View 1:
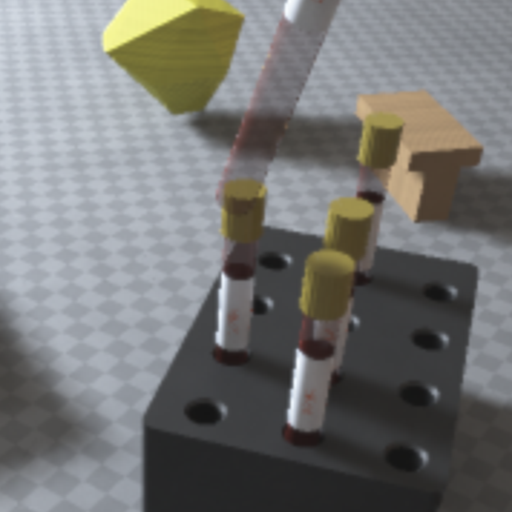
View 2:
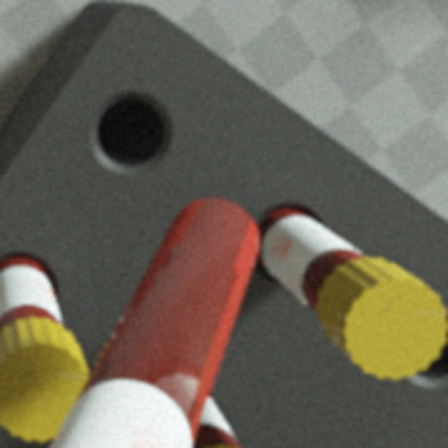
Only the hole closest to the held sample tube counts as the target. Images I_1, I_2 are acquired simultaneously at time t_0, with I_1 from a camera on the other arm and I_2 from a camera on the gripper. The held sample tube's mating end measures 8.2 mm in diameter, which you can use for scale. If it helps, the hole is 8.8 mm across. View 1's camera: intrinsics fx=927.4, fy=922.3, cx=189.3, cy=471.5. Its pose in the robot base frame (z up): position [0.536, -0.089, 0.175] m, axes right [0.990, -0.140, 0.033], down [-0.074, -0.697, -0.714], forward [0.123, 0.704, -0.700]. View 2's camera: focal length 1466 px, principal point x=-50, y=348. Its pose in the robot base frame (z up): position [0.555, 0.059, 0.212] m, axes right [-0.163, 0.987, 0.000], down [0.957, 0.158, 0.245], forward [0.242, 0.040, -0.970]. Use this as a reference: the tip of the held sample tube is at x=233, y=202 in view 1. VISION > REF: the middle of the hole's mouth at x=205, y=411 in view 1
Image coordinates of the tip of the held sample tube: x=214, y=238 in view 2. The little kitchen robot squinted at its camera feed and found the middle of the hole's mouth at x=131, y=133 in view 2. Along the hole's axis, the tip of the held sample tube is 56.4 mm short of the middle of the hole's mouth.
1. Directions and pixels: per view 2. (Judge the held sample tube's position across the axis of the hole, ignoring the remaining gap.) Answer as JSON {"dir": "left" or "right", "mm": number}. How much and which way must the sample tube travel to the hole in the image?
{"dir": "left", "mm": 0.9}
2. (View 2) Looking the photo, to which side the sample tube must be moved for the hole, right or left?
Left
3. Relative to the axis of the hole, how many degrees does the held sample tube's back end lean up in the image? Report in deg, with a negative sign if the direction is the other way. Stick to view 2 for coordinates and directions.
-8
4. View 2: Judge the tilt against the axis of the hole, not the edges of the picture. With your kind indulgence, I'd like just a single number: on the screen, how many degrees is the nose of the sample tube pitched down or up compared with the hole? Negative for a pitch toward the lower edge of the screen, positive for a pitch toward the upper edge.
+8°
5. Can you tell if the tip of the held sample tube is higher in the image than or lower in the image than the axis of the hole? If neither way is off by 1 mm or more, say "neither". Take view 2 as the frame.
Lower
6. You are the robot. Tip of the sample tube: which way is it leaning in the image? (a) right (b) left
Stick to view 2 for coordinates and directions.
a
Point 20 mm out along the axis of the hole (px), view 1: x=209, y=347
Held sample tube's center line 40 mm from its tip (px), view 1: x=301, y=33
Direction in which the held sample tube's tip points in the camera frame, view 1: [-0.26, 0.50, 0.82]
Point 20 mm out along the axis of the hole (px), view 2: x=152, y=151
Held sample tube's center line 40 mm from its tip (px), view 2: x=134, y=420
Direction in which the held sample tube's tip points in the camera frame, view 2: [0.29, -0.37, 0.88]
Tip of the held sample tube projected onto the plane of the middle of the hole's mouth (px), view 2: x=137, y=162
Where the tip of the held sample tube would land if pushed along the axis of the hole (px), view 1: x=218, y=406
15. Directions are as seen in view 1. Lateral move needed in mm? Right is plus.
-3.2 mm
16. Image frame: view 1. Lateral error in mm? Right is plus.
3.2 mm
